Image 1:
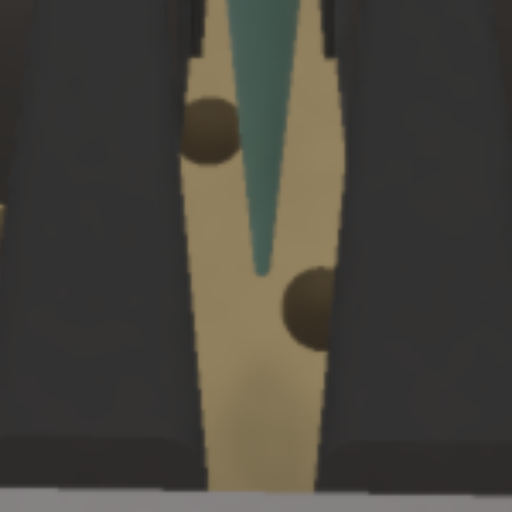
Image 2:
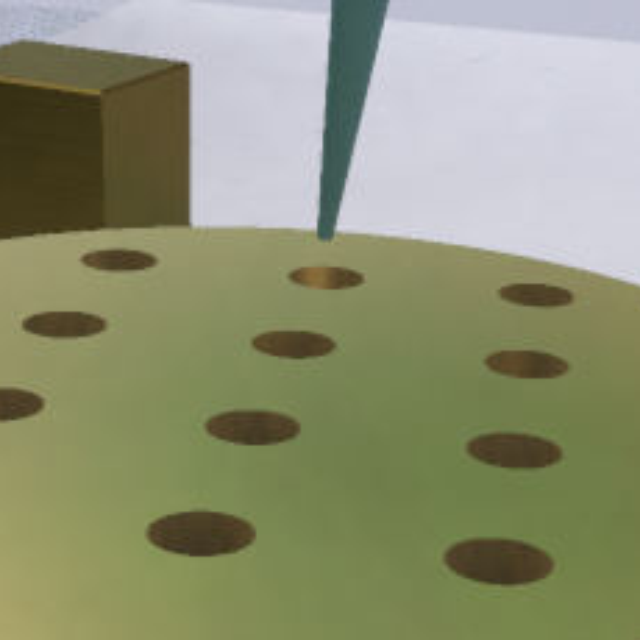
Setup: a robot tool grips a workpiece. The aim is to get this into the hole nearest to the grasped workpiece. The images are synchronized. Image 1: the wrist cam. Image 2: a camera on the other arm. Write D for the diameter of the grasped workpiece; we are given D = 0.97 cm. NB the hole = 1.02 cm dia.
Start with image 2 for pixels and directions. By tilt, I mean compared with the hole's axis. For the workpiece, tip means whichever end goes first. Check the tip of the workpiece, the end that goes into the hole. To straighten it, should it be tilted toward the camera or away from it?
Toward the camera
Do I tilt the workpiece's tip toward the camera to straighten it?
Yes.
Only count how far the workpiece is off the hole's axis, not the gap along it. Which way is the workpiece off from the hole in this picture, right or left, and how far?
Right, 3.3 mm
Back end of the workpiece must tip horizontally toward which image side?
Left
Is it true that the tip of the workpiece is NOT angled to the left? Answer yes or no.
no
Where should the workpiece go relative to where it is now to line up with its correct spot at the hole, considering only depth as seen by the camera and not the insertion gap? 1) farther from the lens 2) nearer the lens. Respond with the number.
2
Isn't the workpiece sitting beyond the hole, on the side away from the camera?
Yes
